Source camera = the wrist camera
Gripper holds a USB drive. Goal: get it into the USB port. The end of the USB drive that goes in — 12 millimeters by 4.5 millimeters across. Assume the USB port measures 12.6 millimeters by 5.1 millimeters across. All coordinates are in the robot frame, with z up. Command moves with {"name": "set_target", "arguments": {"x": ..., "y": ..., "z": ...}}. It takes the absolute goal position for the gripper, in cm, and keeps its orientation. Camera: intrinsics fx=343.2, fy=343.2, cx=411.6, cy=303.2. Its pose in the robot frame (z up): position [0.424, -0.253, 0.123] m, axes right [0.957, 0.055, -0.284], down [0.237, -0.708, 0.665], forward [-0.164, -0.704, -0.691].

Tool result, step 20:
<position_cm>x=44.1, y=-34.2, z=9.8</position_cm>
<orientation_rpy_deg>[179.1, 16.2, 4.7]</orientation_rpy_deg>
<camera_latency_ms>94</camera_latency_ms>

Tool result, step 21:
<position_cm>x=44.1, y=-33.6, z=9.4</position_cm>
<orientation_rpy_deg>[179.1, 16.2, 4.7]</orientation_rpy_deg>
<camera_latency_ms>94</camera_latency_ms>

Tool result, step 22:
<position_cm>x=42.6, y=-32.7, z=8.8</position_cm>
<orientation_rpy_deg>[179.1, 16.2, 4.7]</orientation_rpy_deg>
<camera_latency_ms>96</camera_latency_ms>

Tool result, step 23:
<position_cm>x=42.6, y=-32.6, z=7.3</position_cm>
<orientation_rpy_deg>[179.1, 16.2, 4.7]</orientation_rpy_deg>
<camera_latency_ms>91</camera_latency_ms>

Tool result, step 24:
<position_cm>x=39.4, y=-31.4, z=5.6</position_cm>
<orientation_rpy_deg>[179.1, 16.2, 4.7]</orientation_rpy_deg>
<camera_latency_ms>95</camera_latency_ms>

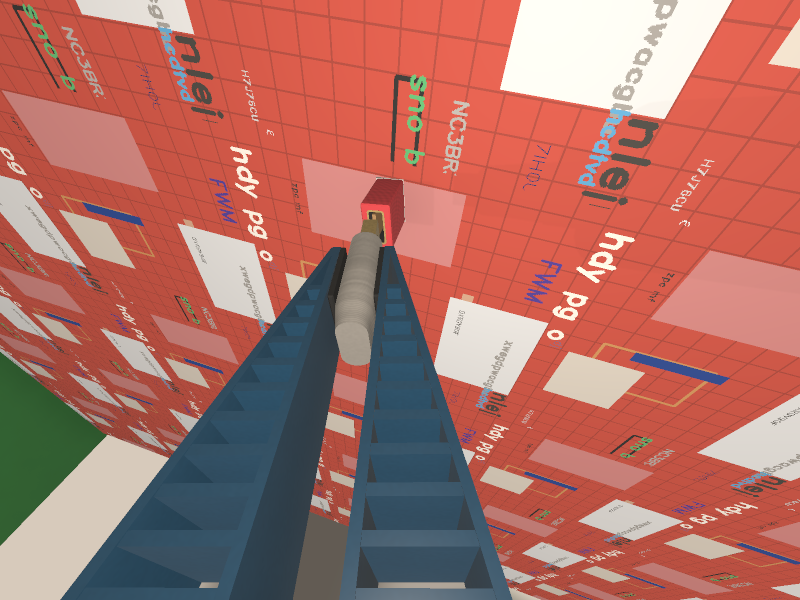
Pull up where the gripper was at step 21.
x=44.1, y=-33.6, z=9.4

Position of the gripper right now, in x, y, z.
x=39.4, y=-31.4, z=5.6

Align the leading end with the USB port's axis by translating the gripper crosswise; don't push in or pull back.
{"name": "set_target", "arguments": {"x": 39.1, "y": -32.1, "z": 5.6}}

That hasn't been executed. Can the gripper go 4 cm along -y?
{"name": "set_target", "arguments": {"x": 39.4, "y": -35.4, "z": 5.6}}

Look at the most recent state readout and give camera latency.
95 ms
